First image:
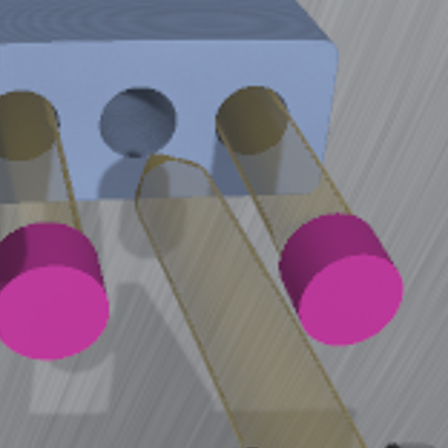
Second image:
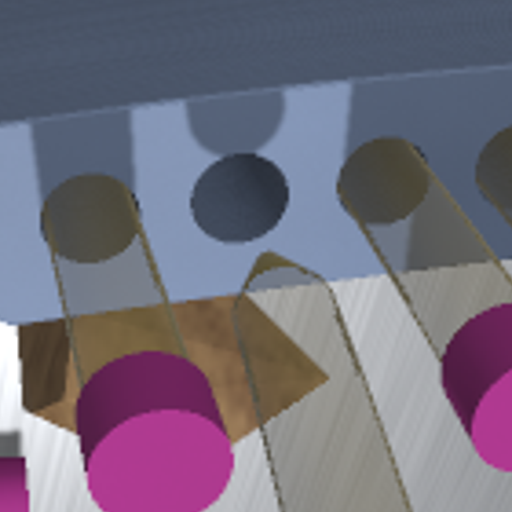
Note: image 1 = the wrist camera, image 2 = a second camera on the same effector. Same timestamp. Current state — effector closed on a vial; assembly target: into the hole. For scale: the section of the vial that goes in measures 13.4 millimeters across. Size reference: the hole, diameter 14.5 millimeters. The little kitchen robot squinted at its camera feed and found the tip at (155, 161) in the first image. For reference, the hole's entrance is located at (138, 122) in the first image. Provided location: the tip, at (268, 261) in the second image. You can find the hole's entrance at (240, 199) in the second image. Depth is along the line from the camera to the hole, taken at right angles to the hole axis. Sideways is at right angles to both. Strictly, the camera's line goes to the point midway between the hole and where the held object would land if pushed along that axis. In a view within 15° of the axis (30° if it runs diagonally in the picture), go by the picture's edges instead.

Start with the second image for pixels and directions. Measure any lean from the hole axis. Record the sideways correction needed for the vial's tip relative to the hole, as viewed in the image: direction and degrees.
Left, 4.1°

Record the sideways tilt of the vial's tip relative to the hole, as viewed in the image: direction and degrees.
Right, 4.1°
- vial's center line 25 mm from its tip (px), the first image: (197, 239)
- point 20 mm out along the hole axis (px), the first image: (158, 176)
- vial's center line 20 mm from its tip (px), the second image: (296, 348)
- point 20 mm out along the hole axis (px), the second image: (275, 270)
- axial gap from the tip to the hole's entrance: 16 mm
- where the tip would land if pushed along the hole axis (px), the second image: (239, 204)
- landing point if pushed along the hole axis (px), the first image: (138, 118)
